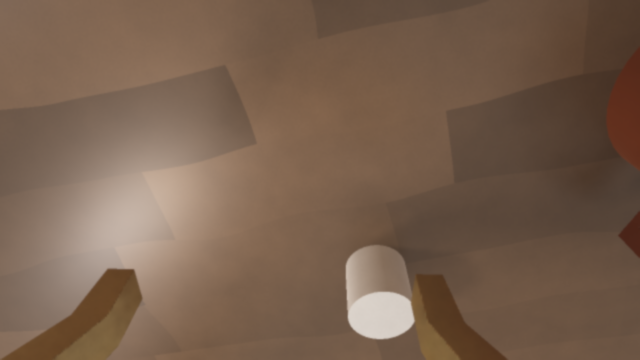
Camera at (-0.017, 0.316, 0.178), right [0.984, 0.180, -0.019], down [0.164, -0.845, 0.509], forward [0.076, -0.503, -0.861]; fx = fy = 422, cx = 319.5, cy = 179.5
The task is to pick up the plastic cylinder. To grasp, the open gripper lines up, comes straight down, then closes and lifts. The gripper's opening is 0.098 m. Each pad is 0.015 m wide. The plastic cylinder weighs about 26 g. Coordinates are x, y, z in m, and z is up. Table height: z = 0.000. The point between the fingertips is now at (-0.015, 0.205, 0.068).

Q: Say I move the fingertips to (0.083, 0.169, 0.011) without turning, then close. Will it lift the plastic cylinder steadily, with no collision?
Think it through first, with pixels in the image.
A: Open fingertips: (369, 282) and (554, 285)
Their height above the table: 0.011 m
Way in: a finger hits the plastic cylinder at (374, 305).
Answer: No

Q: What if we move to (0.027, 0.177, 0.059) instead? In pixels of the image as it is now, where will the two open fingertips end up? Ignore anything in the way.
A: (251, 330) and (487, 335)

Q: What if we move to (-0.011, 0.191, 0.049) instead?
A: (167, 276) and (404, 280)

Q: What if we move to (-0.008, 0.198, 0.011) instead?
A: (200, 211) and (402, 215)
